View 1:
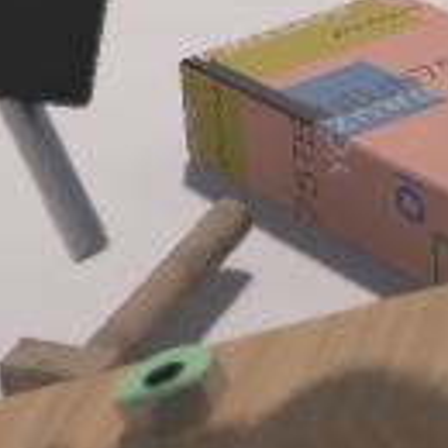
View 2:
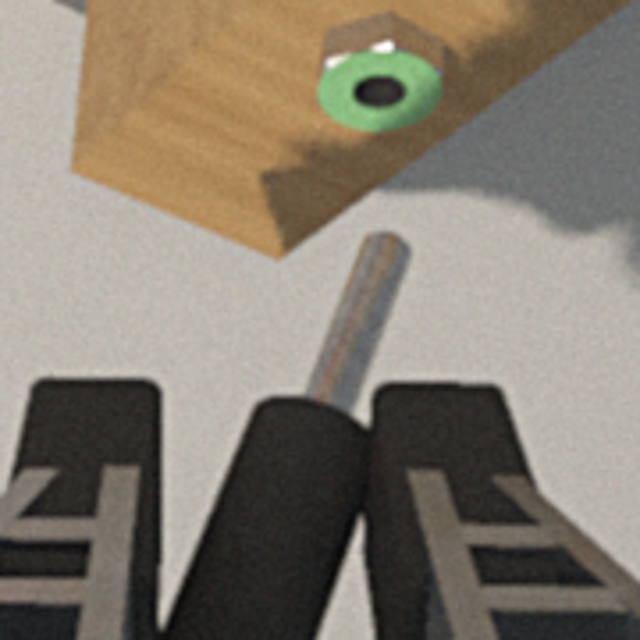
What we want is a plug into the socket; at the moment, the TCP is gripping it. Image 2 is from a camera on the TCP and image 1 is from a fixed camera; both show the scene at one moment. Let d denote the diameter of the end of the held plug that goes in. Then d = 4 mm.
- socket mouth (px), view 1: (164, 374)
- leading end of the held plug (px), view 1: (93, 256)
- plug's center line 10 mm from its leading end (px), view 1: (45, 158)
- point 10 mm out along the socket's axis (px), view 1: (120, 283)
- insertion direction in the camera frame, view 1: [0.39, 0.88, 0.26]
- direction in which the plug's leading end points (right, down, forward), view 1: [0.44, 0.90, -0.06]
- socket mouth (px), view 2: (379, 91)
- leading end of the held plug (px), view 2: (390, 242)
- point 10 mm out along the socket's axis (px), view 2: (381, 192)
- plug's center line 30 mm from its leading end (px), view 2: (259, 581)
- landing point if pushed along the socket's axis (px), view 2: (386, 102)
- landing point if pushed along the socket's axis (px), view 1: (153, 383)

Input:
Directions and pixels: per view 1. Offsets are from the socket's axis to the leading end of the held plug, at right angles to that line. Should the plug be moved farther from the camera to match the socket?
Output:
Yes

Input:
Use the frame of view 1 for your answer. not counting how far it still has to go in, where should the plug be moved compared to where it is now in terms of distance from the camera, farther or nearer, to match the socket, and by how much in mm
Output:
farther, 0.9 mm

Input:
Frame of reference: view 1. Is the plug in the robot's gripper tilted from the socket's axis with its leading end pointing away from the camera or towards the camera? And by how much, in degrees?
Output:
towards, 18 degrees

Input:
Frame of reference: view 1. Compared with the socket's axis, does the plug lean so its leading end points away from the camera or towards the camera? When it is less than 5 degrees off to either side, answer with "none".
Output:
towards
